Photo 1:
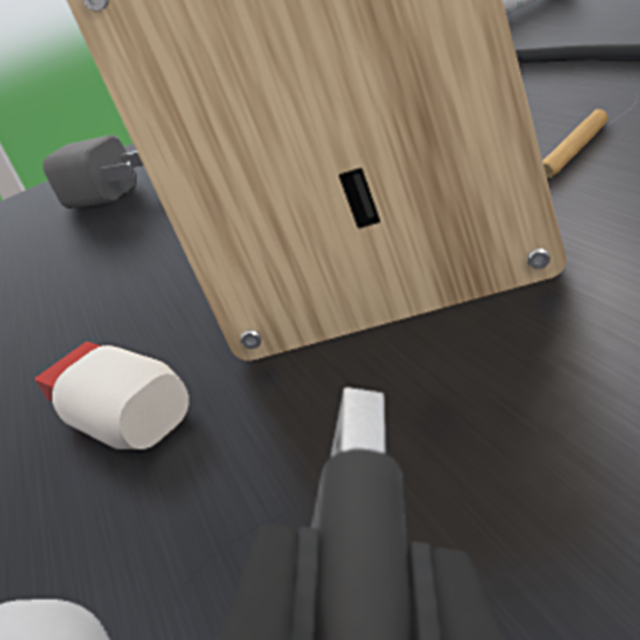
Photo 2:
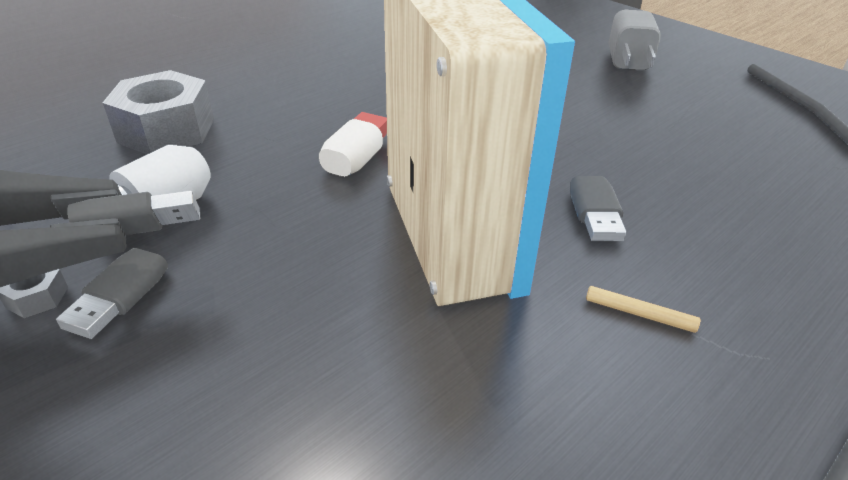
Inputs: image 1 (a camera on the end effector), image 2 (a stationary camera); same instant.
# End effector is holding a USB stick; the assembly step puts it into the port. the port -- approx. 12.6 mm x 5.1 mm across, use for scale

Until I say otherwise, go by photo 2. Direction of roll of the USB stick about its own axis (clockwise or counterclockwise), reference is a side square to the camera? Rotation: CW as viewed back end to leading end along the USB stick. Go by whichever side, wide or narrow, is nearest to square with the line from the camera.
counterclockwise

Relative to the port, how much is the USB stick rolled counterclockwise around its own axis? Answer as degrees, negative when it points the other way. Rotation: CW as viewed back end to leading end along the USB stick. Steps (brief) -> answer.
Across its leading end, its midline runs from [195, 199] to [196, 211]
Matched to the port, that would run from [196, 201] to [196, 209]
So it's rolled about 28° clockwise
Answer: -28

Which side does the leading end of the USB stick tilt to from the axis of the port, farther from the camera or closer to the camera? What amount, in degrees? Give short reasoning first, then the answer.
If it were straight, the USB stick would be seen about 97° from end-on
It's seen about 97° from end-on
Its back end leans 97 - 97 = 0°
Answer: 0°

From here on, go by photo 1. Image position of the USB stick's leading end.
[355, 431]

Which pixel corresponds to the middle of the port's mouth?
[359, 198]

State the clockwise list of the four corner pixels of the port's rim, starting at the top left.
[337, 174], [362, 166], [381, 222], [357, 229]

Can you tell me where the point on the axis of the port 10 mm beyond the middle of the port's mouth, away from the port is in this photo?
[359, 219]

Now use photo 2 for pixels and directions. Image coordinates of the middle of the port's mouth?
[411, 175]

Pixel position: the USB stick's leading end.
[196, 205]

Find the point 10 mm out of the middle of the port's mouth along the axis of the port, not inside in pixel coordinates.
[382, 179]

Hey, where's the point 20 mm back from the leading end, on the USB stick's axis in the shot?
[128, 214]

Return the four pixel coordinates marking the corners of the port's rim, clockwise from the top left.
[410, 155], [413, 163], [413, 194], [409, 186]

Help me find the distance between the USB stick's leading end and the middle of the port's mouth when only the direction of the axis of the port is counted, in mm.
69.7

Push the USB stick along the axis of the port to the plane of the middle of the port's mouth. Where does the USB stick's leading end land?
[411, 175]

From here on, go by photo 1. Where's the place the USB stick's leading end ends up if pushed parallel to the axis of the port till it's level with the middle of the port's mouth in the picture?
[359, 198]
